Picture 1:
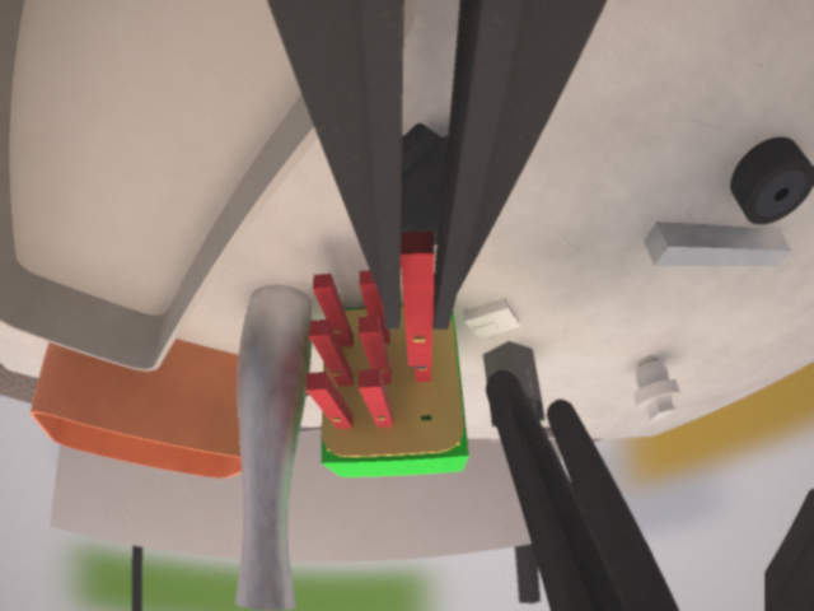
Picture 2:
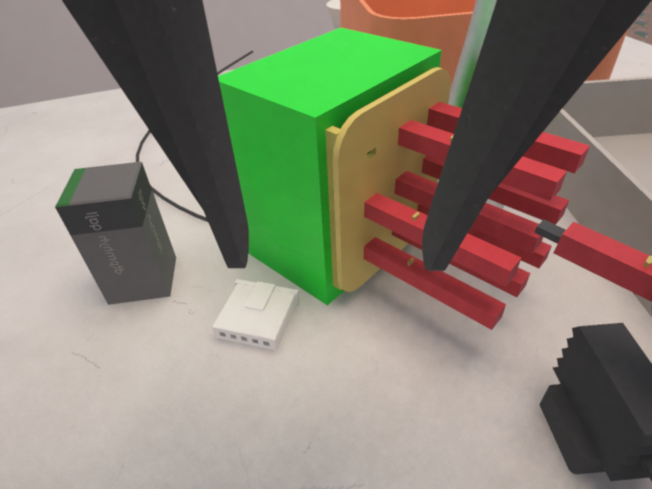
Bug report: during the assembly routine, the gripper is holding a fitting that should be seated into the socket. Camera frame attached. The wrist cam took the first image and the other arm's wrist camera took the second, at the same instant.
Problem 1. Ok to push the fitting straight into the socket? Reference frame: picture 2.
Not yet. Tilt the fitting's back end 3 degrees up in the image, pivoting on its tip. Twist it 3 degrees counterclockwise, as seen from its back end. Shift the fitting 1.3 mm up in the image and 2.2 mm closer to the camera. Then push it straight in.

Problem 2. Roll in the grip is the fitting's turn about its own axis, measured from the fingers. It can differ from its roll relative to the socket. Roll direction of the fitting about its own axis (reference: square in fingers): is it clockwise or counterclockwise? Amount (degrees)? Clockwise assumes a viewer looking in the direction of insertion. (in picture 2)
Can't tell exactly from this view: probably between 11 degrees clockwise and 18 degrees counterclockwise. A closer look or another angle would help.

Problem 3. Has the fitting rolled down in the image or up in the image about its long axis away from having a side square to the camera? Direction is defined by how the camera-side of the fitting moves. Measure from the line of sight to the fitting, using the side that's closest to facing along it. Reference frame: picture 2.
down

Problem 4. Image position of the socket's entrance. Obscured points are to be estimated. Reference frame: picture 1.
(426, 417)

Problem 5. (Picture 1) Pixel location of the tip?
(420, 365)

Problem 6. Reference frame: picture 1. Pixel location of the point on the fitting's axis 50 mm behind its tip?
(417, 264)

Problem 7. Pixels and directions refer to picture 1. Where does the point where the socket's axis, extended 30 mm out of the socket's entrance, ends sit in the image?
(425, 395)

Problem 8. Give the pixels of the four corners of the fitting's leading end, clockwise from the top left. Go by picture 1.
(413, 362), (426, 362), (426, 368), (413, 368)

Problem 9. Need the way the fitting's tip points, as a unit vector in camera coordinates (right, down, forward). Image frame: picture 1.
[0.04, 0.56, 0.83]

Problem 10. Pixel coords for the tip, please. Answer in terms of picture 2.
(538, 225)

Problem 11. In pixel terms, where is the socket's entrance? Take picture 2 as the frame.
(371, 153)

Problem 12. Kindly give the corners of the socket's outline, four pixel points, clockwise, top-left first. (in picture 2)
(366, 153), (376, 146), (376, 154), (366, 160)

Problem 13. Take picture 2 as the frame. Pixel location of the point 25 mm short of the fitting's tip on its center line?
(644, 275)

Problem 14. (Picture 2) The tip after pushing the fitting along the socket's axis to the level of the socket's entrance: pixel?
(373, 159)

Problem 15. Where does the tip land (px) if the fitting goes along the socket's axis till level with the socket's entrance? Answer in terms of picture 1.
(423, 412)
